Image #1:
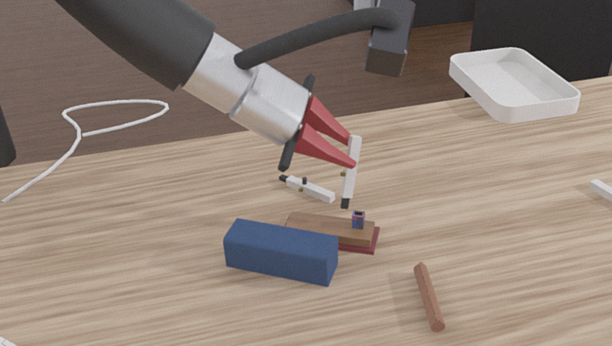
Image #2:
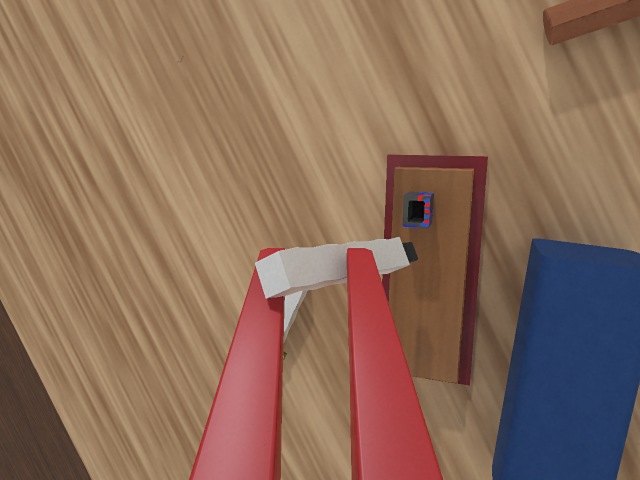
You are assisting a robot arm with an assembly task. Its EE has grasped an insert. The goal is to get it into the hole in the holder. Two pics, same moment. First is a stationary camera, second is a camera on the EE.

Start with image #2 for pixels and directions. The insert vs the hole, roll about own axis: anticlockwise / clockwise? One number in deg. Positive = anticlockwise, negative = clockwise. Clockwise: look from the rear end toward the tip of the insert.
27

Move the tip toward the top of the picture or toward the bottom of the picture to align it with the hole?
up

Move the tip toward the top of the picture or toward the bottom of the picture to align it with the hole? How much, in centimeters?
1.23 cm up

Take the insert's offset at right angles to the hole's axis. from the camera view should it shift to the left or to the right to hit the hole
to the right

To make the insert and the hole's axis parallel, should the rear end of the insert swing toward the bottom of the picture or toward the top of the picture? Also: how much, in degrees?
5 deg down

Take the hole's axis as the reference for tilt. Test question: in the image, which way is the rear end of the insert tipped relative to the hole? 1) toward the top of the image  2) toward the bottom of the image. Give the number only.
1

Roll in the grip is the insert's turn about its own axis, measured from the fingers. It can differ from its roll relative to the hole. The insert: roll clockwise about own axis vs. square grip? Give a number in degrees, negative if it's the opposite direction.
-23
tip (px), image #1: (344, 208)
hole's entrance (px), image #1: (358, 213)
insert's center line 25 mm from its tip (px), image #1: (348, 179)
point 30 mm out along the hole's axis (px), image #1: (358, 183)
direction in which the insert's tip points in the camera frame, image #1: [-0.14, 0.95, 0.27]
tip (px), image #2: (409, 252)
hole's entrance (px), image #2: (416, 211)
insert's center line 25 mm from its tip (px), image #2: (366, 259)
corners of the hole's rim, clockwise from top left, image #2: (408, 200), (424, 201), (423, 222), (407, 222)
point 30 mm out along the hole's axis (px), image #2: (401, 226)
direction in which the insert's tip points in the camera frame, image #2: [0.61, -0.06, 0.79]
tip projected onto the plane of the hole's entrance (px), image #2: (411, 250)
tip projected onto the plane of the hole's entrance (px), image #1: (344, 211)
